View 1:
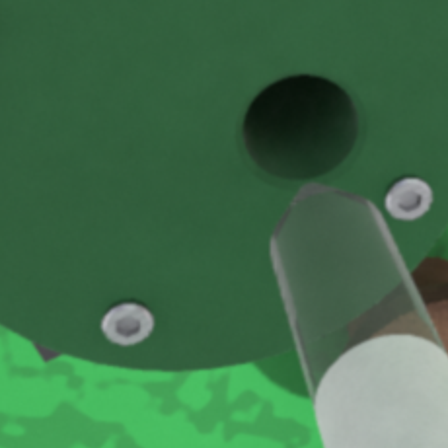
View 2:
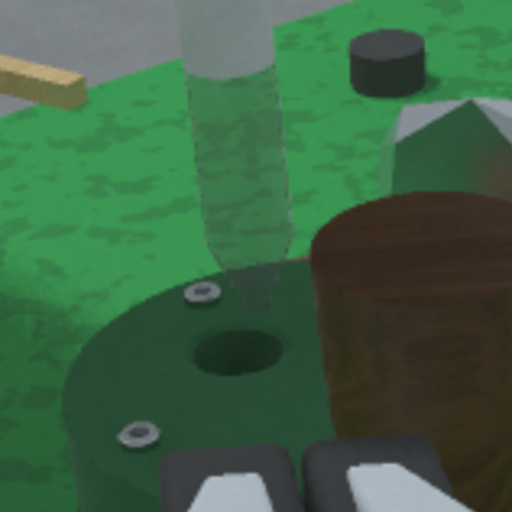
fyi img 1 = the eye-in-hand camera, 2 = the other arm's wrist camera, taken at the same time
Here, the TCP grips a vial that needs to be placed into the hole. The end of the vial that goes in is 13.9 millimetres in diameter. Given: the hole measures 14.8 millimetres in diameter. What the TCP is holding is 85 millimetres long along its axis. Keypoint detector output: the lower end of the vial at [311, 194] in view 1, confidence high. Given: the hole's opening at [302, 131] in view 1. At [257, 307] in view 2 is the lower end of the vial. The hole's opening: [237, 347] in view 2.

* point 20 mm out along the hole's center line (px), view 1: [327, 203]
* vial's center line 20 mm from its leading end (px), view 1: [342, 276]
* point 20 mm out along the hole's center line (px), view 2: [225, 237]
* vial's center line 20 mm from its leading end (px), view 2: [244, 195]
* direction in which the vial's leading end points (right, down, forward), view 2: [0.08, 0.84, 0.54]
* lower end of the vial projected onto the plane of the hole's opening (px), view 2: [259, 326]
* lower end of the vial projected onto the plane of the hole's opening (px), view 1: [307, 182]
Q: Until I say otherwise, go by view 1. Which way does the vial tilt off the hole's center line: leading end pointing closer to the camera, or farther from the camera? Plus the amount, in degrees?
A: 1° closer
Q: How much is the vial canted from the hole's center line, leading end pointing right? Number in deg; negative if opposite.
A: -1
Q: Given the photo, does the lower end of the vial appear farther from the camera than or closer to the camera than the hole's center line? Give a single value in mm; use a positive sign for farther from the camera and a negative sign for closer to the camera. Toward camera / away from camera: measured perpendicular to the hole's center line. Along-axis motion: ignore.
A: +7.2
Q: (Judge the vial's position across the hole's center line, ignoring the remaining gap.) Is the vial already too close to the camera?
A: No
